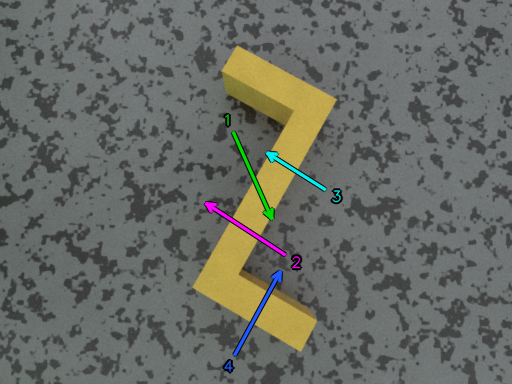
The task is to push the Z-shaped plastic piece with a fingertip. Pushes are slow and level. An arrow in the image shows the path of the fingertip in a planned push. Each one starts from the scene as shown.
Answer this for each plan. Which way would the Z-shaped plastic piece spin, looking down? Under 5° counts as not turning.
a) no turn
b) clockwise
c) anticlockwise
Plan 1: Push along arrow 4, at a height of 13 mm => c
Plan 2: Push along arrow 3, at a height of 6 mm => c
